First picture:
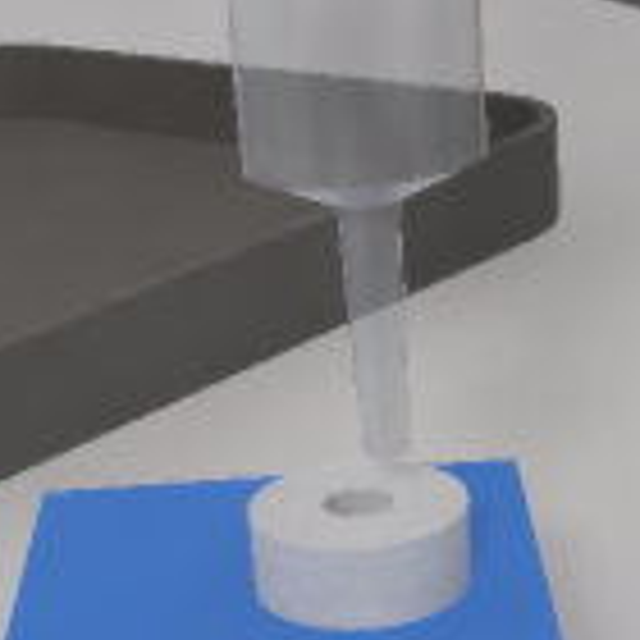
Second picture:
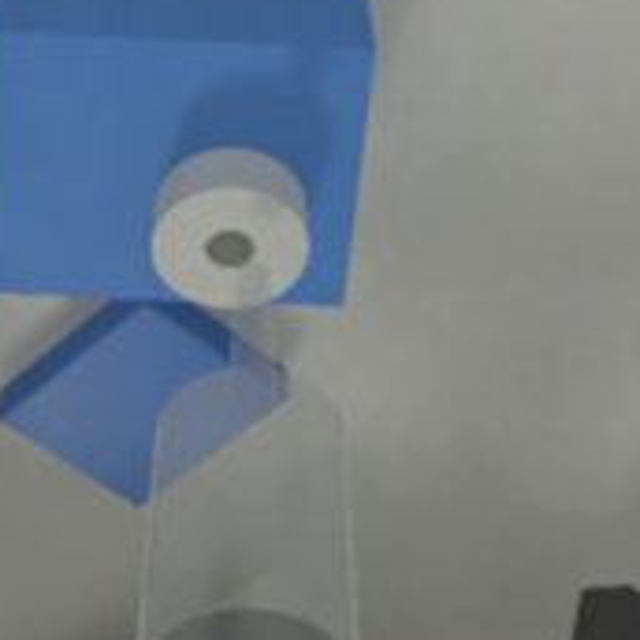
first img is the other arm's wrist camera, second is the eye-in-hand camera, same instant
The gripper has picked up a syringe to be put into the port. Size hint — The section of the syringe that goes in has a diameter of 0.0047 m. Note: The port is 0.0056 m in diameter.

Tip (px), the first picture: (386, 450)
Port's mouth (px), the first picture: (357, 502)
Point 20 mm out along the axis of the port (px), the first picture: (342, 257)
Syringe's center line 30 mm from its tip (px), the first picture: (356, 58)
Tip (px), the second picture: (253, 276)
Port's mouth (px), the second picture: (230, 249)
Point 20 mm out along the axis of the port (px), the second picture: (229, 388)
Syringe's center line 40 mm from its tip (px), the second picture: (249, 597)
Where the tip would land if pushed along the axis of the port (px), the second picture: (252, 249)
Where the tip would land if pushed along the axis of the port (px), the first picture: (389, 499)
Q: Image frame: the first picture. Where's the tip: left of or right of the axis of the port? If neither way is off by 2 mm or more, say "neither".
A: Right
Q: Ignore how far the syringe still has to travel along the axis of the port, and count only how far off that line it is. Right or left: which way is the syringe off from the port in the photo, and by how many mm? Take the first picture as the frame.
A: Right, 2.5 mm
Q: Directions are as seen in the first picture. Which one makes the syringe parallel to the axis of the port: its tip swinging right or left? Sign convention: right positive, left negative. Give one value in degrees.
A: -1
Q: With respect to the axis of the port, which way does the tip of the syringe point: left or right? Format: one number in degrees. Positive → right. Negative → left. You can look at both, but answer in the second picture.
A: +1
